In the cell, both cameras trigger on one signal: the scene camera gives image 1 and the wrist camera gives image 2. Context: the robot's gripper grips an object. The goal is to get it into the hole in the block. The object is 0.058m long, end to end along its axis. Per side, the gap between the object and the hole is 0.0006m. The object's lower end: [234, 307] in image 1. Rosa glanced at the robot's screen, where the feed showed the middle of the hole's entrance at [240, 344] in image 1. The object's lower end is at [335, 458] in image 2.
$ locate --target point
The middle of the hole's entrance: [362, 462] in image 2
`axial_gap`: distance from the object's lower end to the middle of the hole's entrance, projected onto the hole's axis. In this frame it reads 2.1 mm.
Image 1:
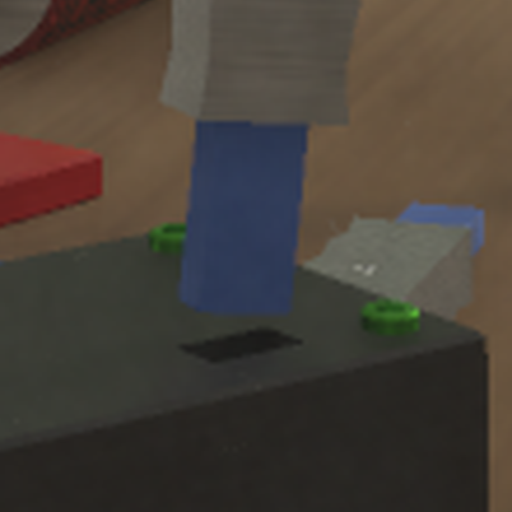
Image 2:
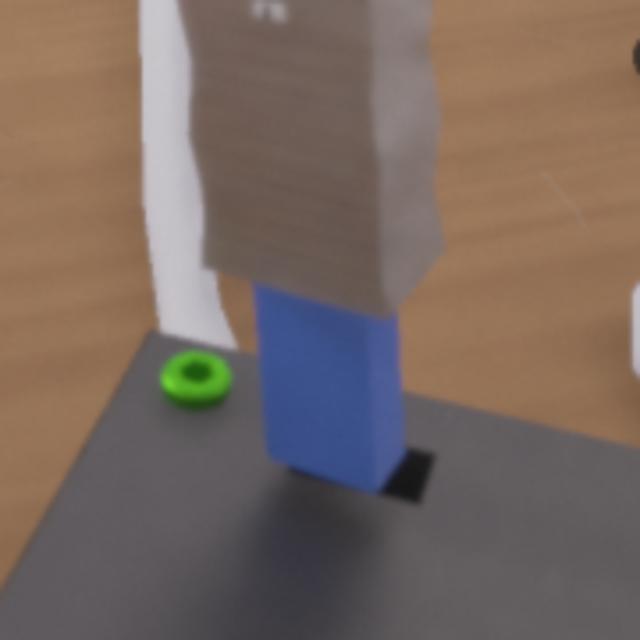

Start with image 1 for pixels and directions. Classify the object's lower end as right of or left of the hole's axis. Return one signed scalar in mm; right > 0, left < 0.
0
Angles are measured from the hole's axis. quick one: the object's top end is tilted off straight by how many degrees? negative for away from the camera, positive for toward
-4°
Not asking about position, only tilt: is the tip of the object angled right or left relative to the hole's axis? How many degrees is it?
Left, 6°
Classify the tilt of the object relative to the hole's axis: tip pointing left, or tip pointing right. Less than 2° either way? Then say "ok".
Left
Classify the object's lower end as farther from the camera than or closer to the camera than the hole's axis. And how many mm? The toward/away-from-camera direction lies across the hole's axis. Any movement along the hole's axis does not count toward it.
Farther, 3 mm
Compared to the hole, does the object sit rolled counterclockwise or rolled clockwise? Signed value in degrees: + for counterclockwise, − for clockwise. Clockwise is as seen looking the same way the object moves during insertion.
-13
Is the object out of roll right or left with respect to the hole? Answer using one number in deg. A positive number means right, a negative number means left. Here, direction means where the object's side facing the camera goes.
-13
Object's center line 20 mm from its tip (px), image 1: [259, 55]
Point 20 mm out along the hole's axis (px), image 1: [239, 92]
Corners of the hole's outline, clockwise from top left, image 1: [174, 347], [266, 327], [306, 342], [213, 363]
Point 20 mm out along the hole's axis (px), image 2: [387, 213]
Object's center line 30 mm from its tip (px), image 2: [309, 49]
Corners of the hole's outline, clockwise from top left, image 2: [307, 421], [437, 453], [420, 506], [285, 471]
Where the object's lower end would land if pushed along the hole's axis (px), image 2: [333, 483]
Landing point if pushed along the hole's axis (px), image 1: [234, 334]
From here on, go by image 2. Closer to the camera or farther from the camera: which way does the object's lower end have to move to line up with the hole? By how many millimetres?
Farther, 2 mm
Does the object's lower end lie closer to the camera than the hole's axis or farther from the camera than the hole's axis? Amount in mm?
Closer, 2 mm
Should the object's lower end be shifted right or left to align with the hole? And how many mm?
Right, 2 mm
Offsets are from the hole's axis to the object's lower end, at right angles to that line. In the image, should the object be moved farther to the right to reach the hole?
Yes
